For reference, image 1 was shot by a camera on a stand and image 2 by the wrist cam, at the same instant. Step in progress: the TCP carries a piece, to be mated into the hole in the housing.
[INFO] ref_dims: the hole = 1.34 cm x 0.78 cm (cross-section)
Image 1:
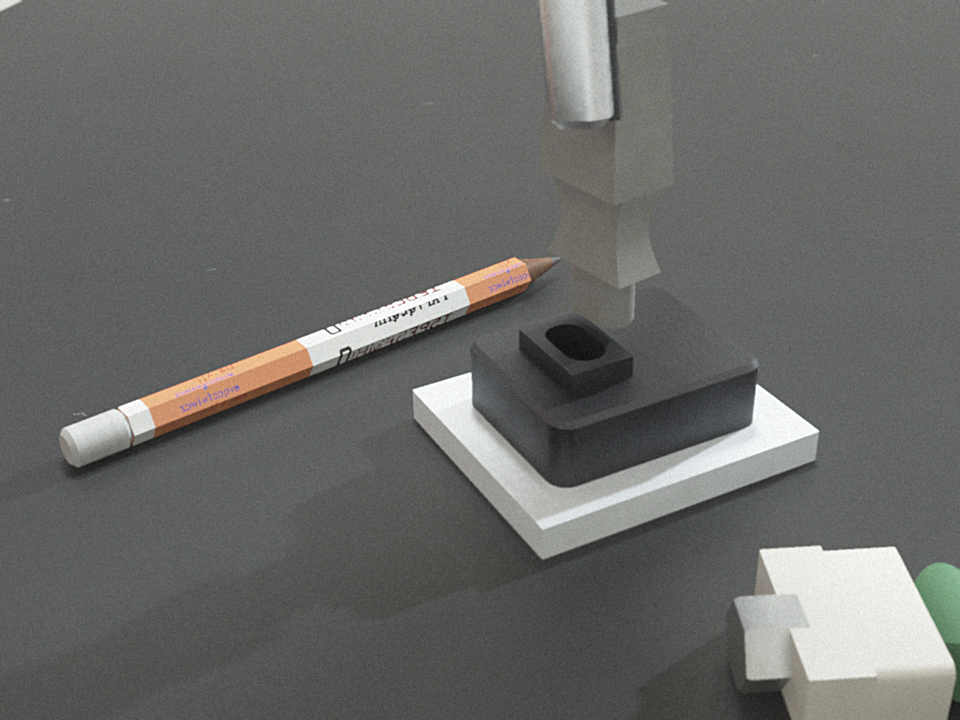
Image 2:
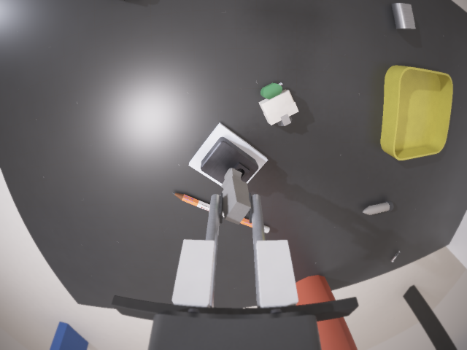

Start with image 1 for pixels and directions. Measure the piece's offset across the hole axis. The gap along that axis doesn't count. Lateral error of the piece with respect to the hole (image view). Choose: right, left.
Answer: Right
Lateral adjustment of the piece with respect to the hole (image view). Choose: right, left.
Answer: Left
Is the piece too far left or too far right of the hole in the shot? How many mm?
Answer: Right, 4.6 mm
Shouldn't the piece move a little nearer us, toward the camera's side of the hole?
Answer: Yes
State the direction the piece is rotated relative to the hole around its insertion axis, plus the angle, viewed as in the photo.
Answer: counterclockwise, 9°
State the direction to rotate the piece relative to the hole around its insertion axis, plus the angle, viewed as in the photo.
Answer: clockwise, 9°
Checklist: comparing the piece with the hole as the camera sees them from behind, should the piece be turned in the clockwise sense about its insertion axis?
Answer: Yes
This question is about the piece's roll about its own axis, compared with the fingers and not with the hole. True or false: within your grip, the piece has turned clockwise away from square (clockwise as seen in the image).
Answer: True
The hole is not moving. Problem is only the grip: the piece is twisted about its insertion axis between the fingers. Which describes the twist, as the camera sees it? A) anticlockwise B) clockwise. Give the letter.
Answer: B
